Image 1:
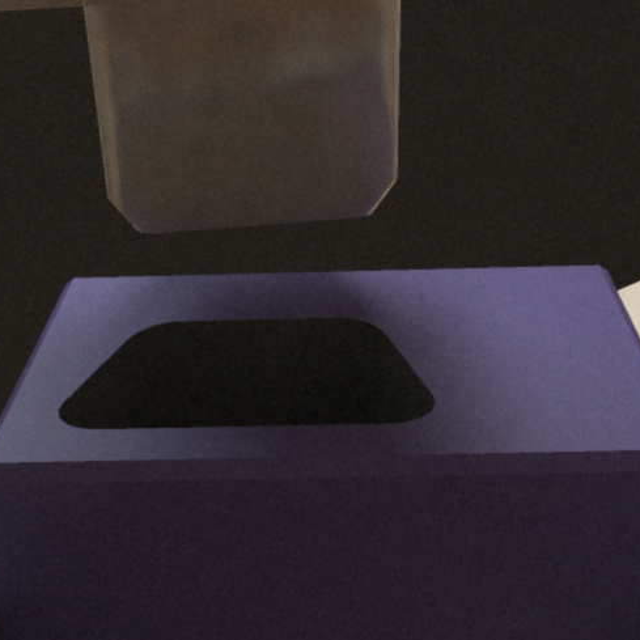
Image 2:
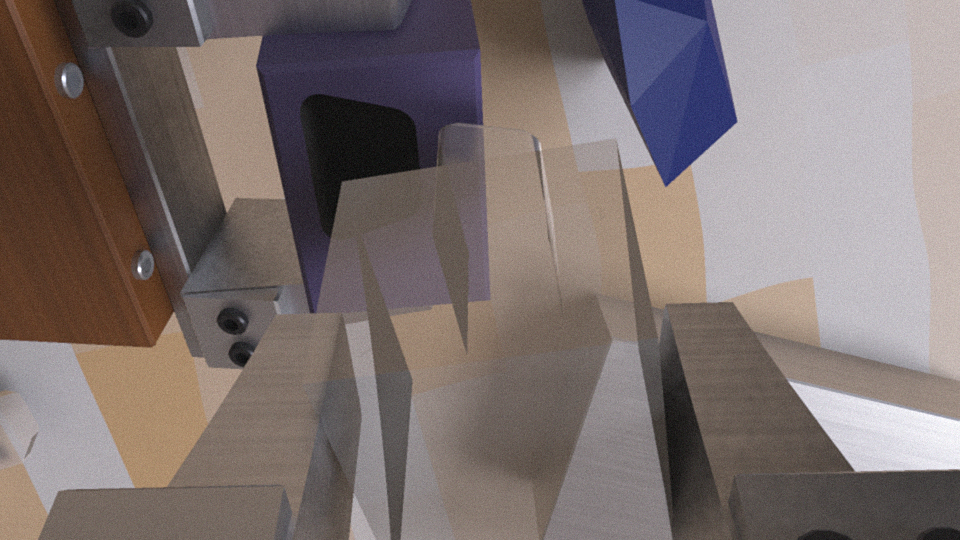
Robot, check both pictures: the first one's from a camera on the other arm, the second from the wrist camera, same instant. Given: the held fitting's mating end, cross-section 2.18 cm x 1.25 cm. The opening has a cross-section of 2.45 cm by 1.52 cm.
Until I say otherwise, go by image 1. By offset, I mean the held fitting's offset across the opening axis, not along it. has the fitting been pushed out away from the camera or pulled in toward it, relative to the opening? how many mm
pushed out away from the camera, 18.4 mm

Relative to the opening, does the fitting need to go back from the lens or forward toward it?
Forward toward the lens, 18.4 mm.

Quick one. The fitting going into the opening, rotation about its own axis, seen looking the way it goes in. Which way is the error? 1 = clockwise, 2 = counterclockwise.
2

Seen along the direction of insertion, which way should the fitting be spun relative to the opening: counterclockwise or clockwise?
It should be spun clockwise.

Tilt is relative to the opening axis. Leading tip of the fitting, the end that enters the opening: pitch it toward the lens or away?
Toward the lens

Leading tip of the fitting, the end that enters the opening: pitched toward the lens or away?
Away
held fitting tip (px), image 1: [250, 196]
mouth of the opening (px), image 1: [251, 368]
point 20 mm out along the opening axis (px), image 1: [231, 78]
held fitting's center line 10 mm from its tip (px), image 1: [244, 75]
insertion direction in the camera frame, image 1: [0.03, 0.88, 0.47]
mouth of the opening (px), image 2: [365, 168]
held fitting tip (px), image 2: [499, 175]
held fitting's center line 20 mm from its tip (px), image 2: [502, 272]
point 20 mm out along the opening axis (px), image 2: [363, 258]
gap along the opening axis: 5.7 mm
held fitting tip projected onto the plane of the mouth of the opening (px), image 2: [495, 152]
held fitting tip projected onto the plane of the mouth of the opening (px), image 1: [255, 261]

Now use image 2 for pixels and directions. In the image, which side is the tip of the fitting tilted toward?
Right

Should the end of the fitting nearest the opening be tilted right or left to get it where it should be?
left
